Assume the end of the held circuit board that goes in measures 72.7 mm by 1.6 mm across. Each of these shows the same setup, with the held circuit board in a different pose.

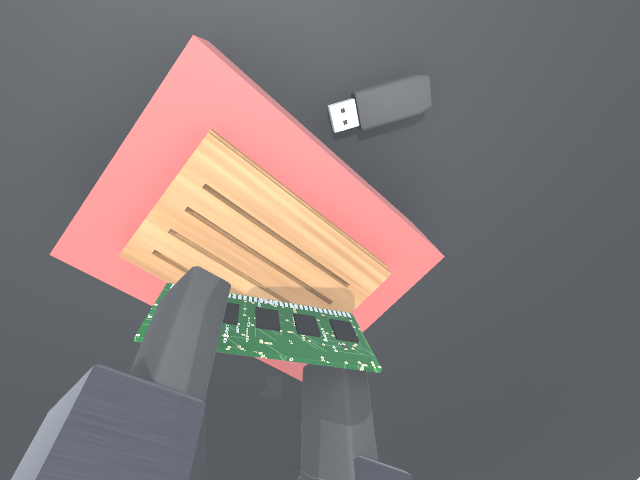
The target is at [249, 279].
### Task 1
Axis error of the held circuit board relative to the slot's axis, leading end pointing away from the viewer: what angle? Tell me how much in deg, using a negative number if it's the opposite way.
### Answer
10
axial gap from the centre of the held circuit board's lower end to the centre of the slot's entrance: 11.6 mm

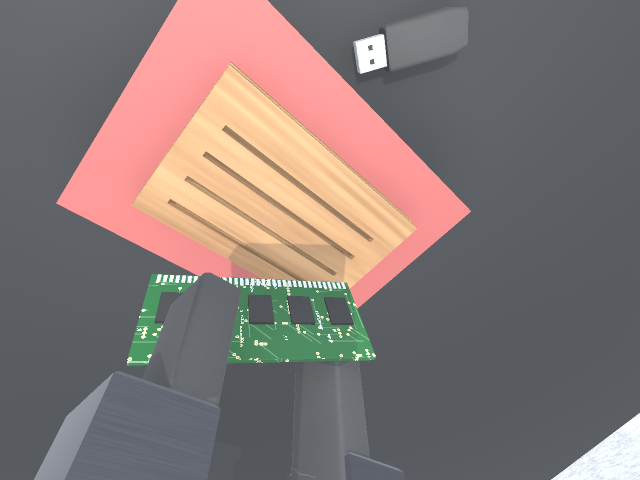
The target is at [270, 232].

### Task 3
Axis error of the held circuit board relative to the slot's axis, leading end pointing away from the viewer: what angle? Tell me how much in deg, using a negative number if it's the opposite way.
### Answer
-2
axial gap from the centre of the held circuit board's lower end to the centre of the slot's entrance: 13.5 mm

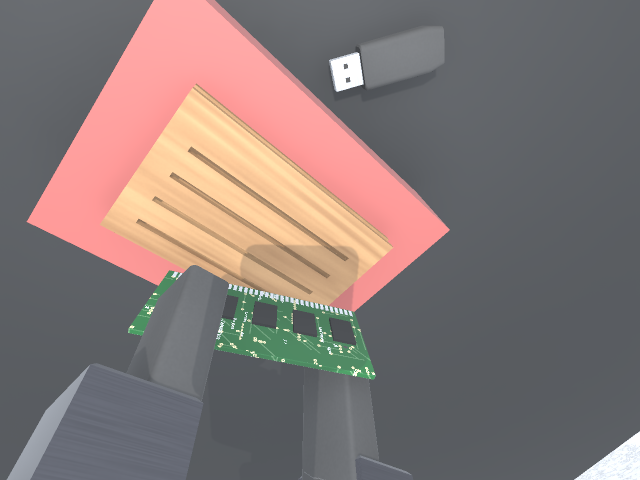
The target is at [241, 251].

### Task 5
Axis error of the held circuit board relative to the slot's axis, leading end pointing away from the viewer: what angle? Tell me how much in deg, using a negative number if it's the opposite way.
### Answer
11
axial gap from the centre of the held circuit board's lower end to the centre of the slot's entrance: 10.7 mm

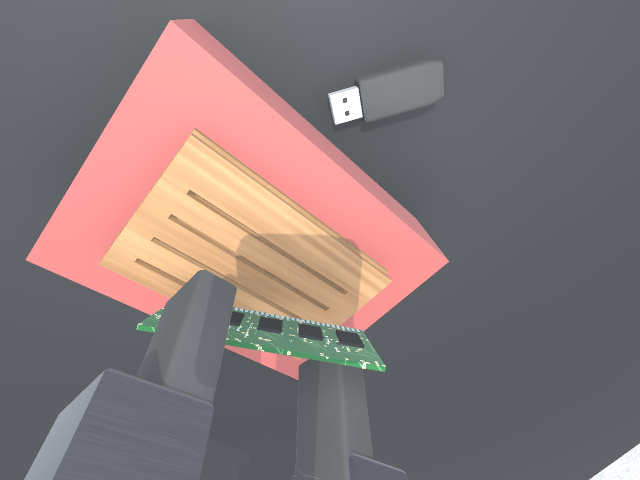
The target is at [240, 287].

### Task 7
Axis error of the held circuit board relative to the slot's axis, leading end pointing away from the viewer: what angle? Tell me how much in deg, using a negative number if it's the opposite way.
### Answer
30
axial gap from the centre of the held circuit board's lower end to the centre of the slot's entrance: 6.6 mm

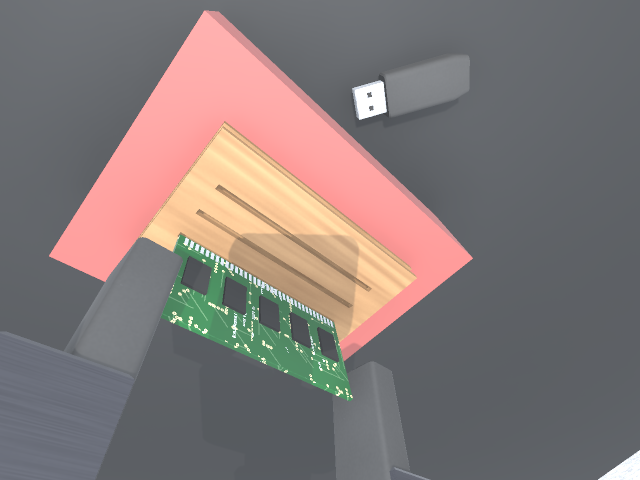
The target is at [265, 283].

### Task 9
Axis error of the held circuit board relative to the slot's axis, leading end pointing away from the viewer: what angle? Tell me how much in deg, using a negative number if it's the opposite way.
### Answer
0
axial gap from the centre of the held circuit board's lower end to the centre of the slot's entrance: 0.5 mm

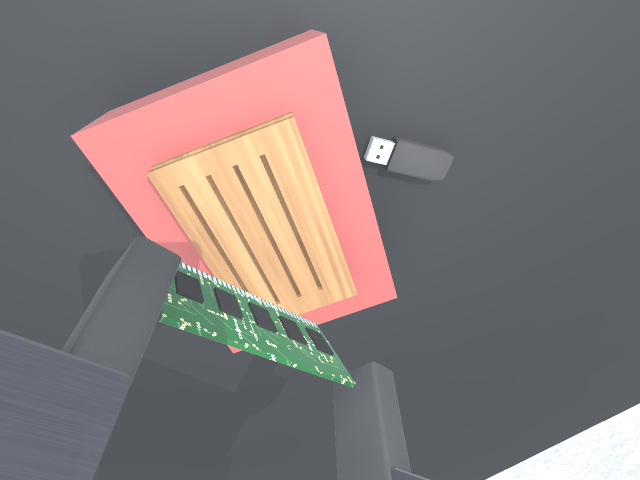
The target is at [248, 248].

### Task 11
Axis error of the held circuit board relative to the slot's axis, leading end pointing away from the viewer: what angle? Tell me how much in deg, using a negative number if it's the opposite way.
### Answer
9
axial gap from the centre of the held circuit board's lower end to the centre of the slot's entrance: 27.2 mm
